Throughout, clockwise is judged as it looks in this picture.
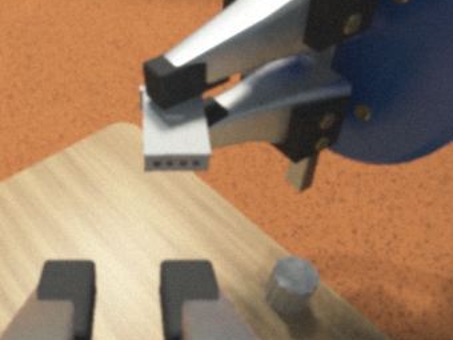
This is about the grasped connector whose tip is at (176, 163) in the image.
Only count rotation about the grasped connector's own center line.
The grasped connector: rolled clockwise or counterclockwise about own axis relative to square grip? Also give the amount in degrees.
6.1° clockwise
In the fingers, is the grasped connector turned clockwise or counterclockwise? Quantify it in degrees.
6.1° clockwise
